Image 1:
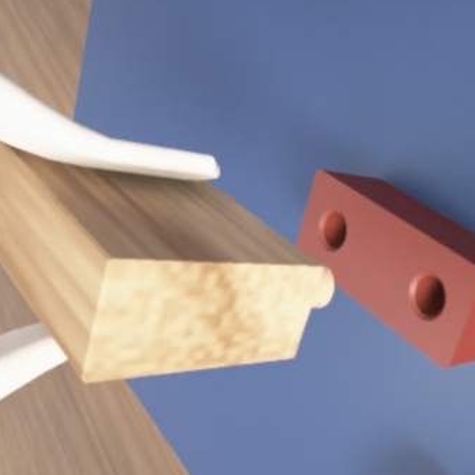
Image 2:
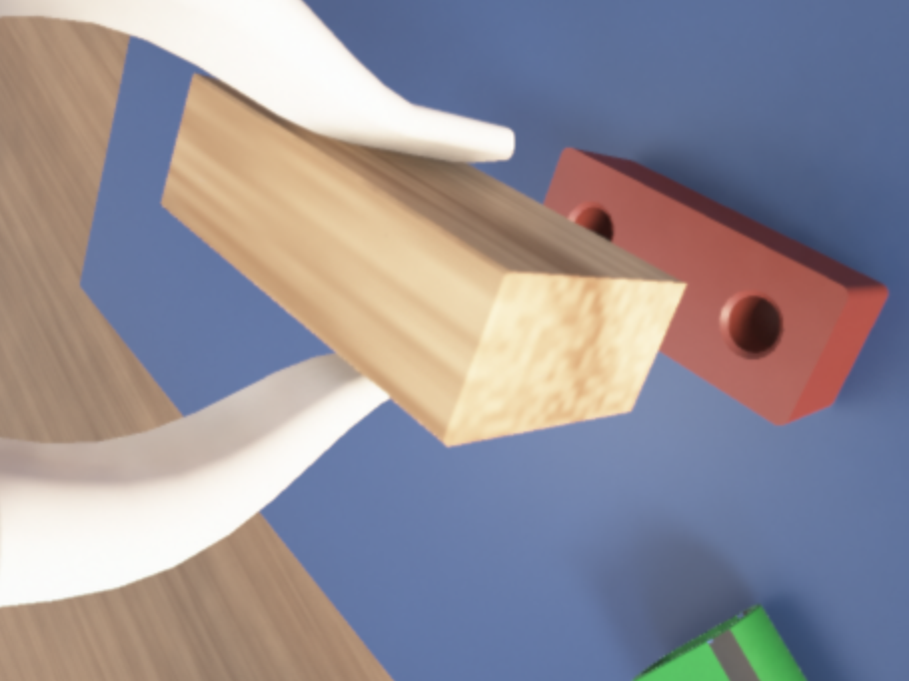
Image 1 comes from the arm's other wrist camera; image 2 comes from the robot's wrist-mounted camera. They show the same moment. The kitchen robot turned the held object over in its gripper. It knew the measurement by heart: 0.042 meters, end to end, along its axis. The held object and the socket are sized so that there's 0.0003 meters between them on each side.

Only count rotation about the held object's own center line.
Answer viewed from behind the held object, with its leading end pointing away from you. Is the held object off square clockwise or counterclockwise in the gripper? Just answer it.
clockwise
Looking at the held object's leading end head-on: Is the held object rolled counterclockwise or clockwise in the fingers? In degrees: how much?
counterclockwise, 24 degrees
